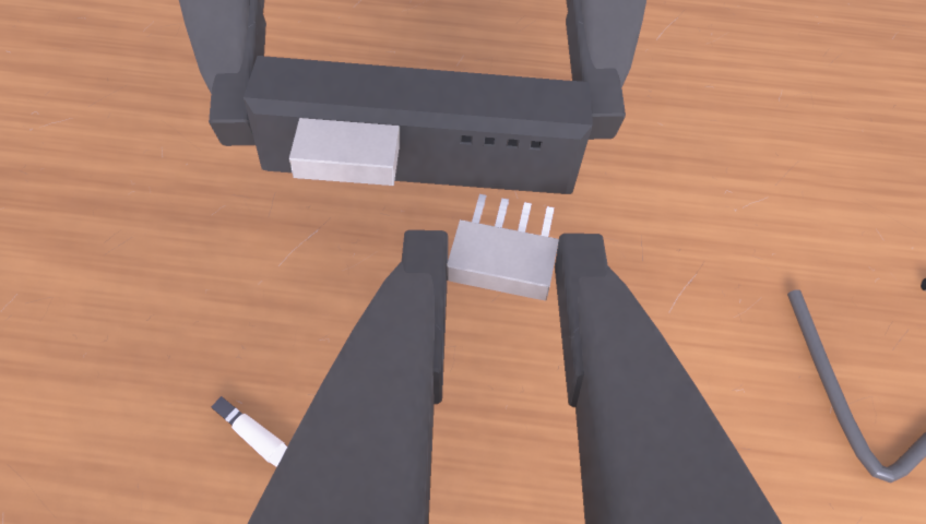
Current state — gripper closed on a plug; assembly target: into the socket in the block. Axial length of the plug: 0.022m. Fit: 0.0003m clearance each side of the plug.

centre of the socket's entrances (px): (501, 142)
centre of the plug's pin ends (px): (516, 203)
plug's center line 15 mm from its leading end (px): (503, 258)
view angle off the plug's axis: 52°
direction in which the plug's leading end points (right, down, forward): [0.23, -0.81, 0.53]
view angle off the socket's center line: 46°
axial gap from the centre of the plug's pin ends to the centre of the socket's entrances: 8.9 mm
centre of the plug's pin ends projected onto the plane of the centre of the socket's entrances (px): (516, 173)
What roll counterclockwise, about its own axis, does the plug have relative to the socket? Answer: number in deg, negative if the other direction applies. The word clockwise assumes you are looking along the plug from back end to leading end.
3
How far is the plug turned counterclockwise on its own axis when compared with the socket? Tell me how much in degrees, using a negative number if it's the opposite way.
3
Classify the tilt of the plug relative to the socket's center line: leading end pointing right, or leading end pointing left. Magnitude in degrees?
10° right
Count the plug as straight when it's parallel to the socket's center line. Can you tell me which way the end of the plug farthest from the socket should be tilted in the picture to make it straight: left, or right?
Right
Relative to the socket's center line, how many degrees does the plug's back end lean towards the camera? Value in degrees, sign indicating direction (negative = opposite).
-1
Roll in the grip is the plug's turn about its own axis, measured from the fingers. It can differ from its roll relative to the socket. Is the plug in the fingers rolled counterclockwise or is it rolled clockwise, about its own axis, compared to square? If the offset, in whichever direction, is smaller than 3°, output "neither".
neither
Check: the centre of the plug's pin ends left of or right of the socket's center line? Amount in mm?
3.6 mm right
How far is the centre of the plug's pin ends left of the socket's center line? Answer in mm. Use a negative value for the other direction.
-3.6
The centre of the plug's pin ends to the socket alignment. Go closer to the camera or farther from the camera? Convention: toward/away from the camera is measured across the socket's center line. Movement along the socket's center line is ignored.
closer
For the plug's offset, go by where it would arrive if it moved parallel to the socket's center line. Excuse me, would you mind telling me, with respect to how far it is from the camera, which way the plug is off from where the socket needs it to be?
Too far from the camera
